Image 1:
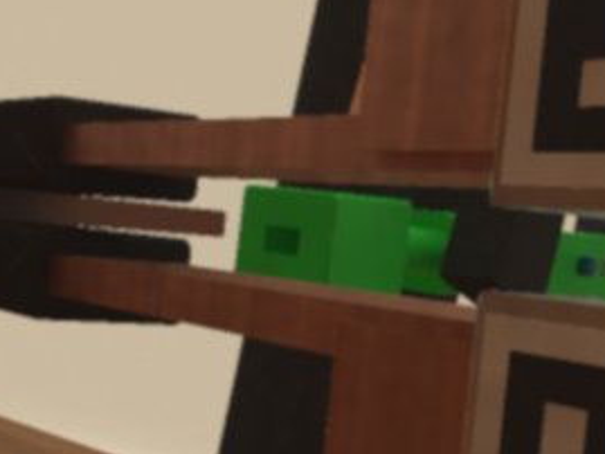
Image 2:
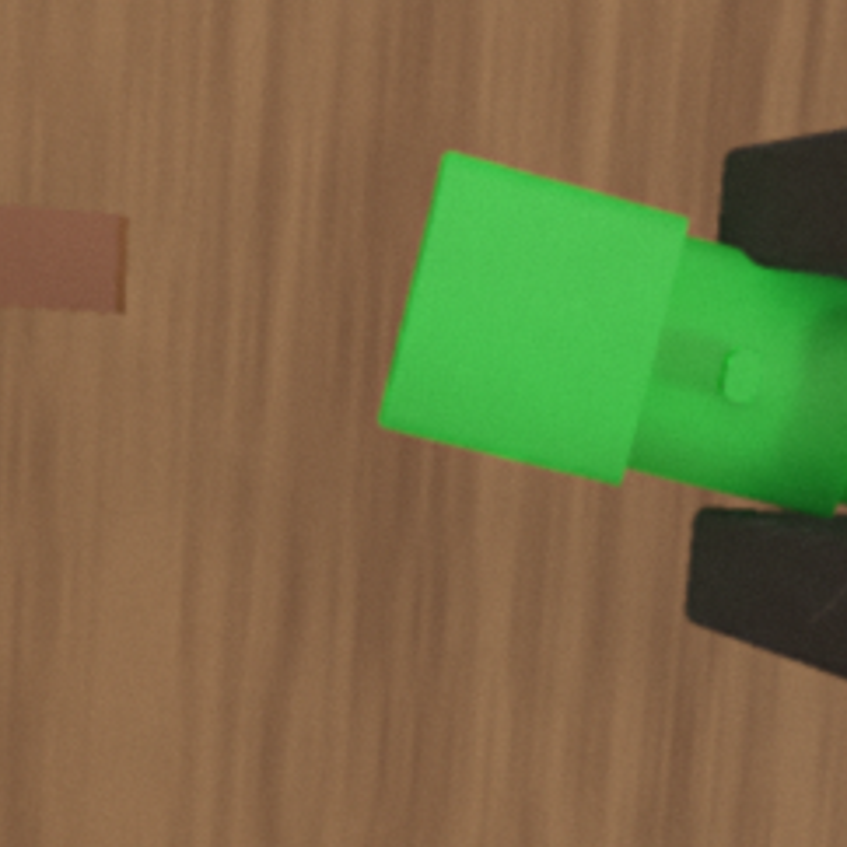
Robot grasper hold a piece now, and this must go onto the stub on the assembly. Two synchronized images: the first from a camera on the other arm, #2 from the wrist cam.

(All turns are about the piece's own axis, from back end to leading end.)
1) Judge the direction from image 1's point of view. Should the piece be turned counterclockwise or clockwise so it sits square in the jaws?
counterclockwise
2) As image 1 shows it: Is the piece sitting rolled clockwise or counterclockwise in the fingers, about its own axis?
clockwise
